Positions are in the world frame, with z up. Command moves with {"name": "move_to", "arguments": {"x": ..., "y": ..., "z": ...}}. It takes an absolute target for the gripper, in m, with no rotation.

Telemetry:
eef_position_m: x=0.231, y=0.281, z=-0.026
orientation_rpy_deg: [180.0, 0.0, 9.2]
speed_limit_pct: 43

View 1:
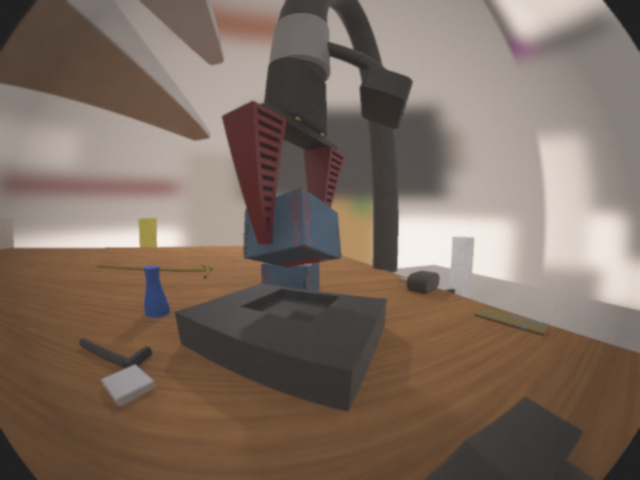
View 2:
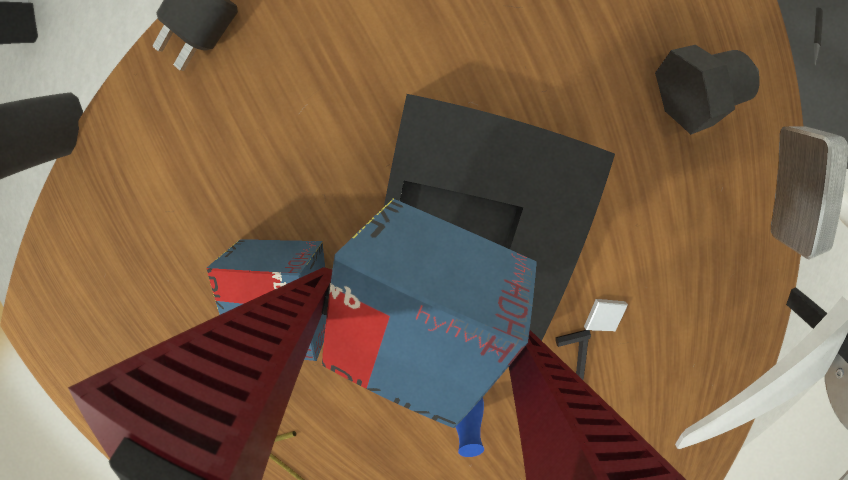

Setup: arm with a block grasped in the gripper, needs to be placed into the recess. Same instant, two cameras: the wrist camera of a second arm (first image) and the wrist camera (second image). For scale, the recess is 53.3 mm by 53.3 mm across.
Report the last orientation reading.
[180.0, 0.0, 9.2]
